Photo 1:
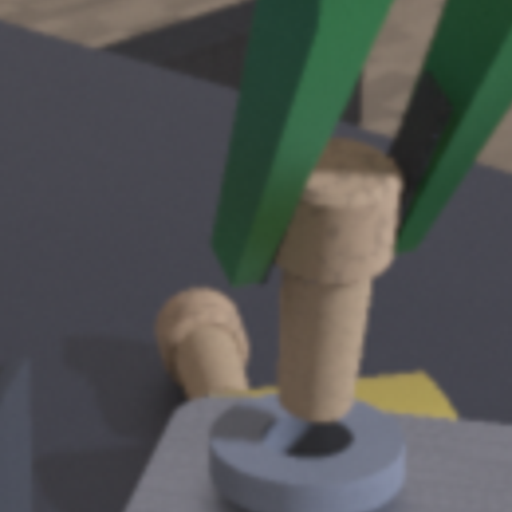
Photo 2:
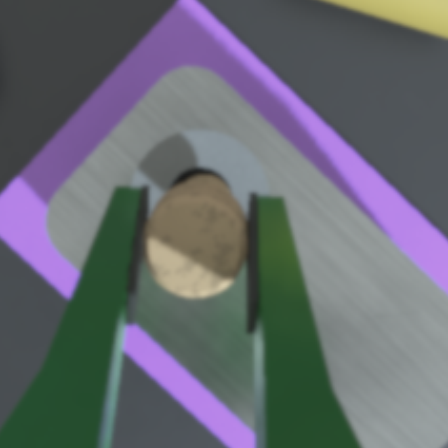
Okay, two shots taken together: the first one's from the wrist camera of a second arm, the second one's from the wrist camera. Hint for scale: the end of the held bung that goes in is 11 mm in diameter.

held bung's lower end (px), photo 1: (315, 399)
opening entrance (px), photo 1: (307, 436)
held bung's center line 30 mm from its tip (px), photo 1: (333, 198)
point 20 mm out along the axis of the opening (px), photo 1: (313, 294)
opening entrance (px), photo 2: (199, 200)
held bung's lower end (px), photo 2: (205, 202)
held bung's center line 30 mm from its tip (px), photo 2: (195, 240)
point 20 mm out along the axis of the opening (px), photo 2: (200, 204)
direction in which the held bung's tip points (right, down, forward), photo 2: [0.05, -0.24, 0.97]
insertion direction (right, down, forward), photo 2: [-0.01, -0.09, 1.00]
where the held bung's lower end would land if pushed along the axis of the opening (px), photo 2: (204, 201)
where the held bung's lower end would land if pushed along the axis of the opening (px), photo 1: (313, 435)

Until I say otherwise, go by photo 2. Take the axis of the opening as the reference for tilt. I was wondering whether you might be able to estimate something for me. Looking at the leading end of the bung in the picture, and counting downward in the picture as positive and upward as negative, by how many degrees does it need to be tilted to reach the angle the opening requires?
+9.0°

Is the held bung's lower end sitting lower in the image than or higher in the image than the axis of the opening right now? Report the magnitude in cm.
lower, 0.01 cm

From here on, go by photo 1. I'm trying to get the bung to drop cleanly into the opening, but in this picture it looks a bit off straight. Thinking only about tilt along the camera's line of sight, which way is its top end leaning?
Toward the camera

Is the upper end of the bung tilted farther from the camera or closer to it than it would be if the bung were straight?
closer

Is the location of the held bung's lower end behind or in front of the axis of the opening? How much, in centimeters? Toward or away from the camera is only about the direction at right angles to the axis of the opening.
behind, 0.04 cm

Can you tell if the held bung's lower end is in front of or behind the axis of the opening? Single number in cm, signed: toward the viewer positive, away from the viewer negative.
-0.04
